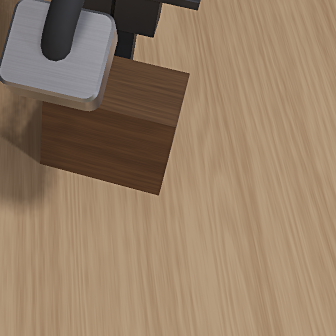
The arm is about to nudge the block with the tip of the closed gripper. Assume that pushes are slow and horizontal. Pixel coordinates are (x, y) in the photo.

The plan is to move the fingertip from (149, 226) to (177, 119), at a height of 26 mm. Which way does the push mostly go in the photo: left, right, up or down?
up

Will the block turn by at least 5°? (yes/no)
yes
